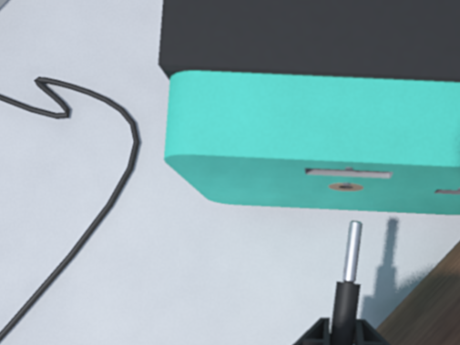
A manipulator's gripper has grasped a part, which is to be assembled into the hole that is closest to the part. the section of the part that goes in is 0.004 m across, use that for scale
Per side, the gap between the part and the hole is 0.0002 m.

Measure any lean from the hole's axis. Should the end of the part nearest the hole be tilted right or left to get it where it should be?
left
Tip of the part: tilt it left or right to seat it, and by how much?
Left by 4°
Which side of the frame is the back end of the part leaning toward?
Left
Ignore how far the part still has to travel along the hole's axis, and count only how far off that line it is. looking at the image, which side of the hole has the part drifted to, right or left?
right
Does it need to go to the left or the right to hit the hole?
left
